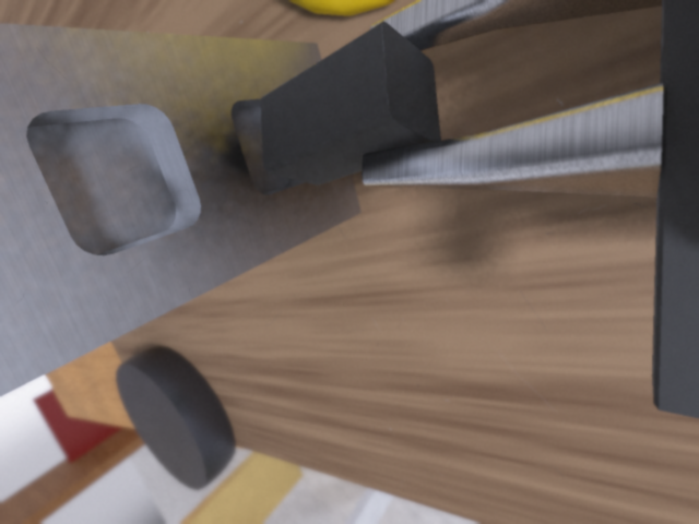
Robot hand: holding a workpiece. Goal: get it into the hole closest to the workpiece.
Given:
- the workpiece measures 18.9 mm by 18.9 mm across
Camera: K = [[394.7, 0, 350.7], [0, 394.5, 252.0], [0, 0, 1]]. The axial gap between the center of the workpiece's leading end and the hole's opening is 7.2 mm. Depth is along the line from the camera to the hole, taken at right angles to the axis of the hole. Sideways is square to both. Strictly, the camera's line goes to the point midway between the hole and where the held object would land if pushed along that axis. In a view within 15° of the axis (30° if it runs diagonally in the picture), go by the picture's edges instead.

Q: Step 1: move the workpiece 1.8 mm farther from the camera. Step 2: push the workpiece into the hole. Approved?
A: No. Tilt the workpiece's tail end 4.9° down in the image, pivoting on its tip. Roll it 23.8° counterclockwise, as seen from its tail end. Then make that move, and push it straight in.
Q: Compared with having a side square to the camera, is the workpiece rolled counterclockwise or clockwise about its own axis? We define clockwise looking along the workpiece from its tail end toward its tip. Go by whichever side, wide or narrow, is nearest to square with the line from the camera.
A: Clockwise
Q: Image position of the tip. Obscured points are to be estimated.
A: (292, 143)
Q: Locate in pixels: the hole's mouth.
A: (277, 144)
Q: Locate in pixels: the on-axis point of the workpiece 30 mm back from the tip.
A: (391, 97)
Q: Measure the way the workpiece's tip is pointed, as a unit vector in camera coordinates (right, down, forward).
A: [-0.76, 0.13, 0.64]
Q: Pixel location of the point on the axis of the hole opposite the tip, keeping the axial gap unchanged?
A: (295, 138)
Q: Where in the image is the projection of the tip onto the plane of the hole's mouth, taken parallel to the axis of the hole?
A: (273, 149)
